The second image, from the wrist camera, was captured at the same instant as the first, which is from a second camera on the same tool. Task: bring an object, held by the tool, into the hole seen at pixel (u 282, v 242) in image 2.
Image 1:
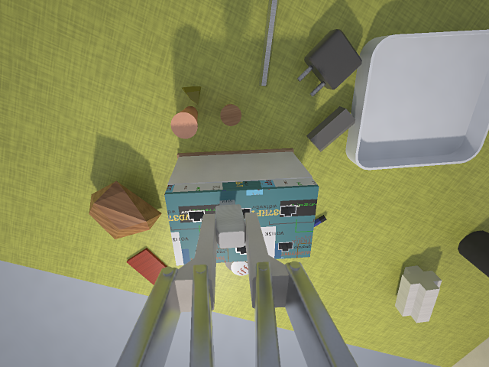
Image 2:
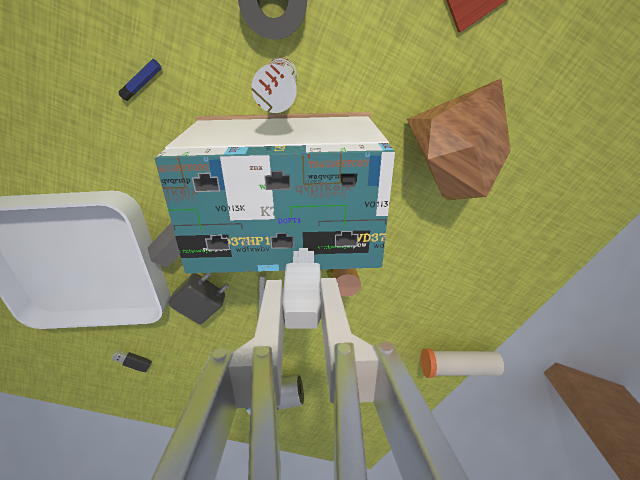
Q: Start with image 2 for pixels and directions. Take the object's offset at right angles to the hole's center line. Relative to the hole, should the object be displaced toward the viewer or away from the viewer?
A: Toward the viewer
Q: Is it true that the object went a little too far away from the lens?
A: Yes
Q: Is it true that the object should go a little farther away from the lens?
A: No
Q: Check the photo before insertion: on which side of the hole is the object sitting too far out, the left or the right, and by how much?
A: The right, 12.7 mm
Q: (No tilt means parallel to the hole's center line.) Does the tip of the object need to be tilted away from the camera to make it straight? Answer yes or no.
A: yes
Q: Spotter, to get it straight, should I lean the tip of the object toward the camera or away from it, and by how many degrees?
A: Away from the camera, 4°
